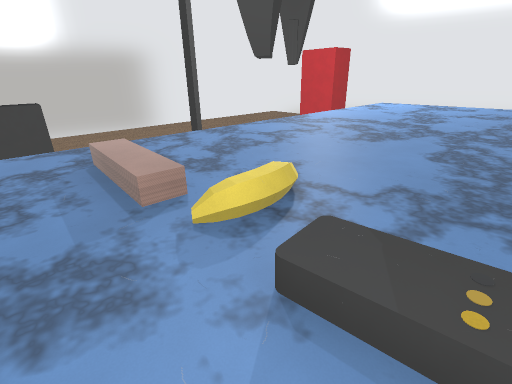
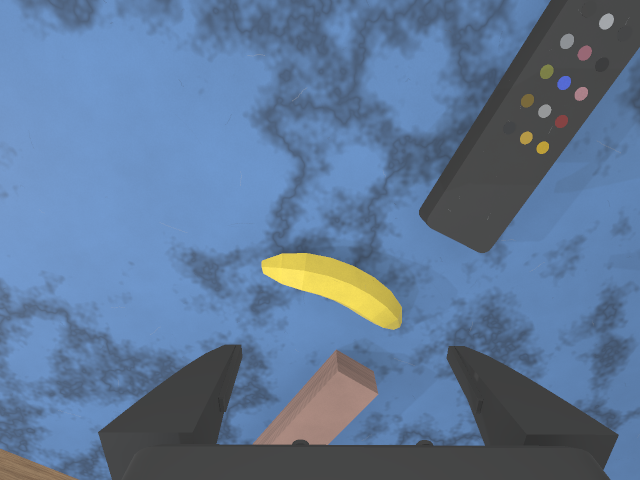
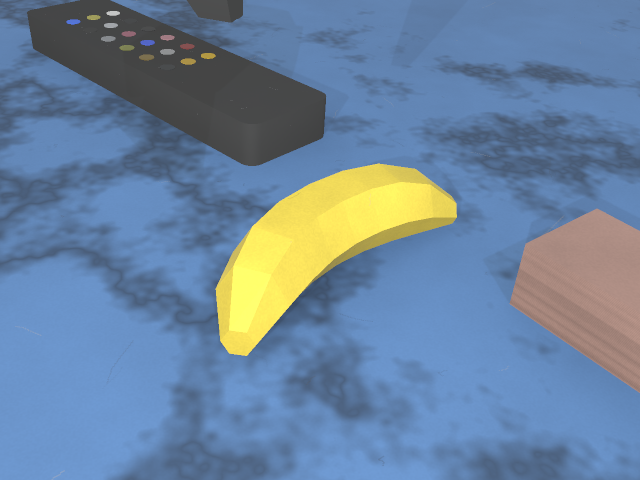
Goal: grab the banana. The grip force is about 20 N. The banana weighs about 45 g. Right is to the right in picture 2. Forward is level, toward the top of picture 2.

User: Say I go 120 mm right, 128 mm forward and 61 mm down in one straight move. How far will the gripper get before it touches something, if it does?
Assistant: All the way
